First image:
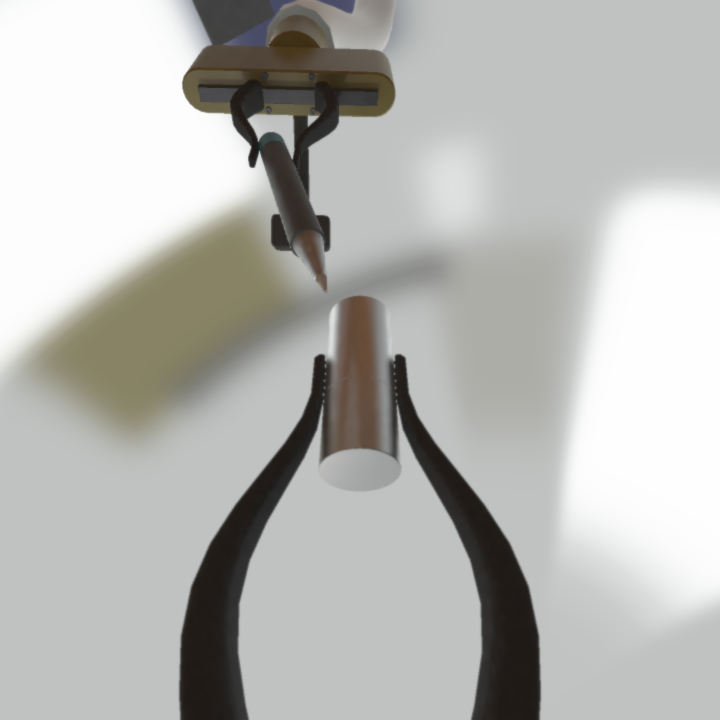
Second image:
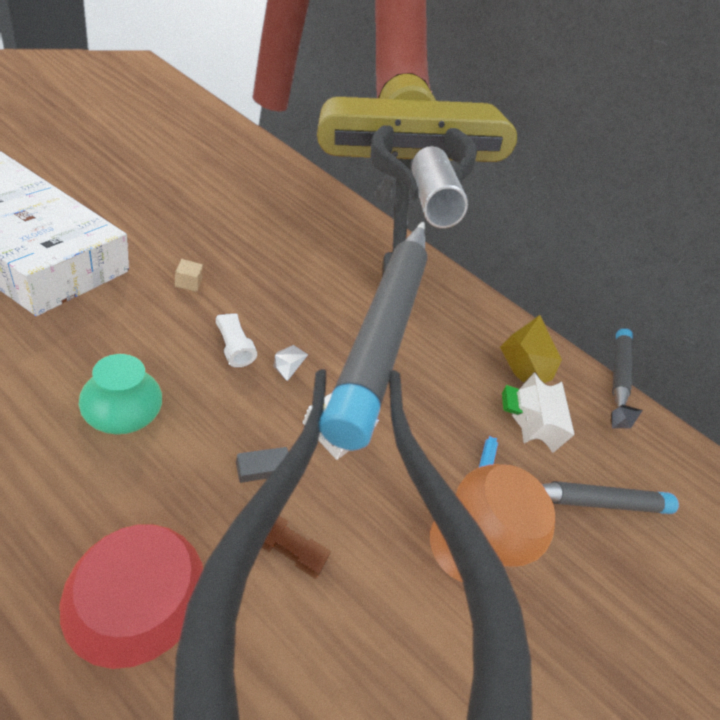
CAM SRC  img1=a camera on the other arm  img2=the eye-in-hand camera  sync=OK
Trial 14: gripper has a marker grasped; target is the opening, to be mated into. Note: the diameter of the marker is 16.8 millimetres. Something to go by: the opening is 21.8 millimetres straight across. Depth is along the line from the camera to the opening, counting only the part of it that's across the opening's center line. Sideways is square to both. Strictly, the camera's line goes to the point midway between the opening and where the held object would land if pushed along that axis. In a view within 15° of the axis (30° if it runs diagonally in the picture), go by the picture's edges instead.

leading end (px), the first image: (325, 291)
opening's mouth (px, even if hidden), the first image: (359, 319)
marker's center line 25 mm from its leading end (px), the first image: (313, 257)
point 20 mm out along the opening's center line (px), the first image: (359, 289)
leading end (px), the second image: (422, 223)
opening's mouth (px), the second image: (445, 207)
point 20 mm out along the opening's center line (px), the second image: (451, 223)
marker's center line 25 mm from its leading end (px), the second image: (414, 245)
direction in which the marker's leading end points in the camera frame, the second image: [0.26, -0.65, 0.71]
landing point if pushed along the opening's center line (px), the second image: (419, 213)
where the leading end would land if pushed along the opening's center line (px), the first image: (324, 312)
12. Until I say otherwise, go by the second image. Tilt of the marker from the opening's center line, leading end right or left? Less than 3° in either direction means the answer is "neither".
right
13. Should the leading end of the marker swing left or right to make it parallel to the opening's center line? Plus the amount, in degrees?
15° left
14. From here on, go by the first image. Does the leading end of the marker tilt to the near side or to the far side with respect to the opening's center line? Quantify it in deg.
1° to the far side
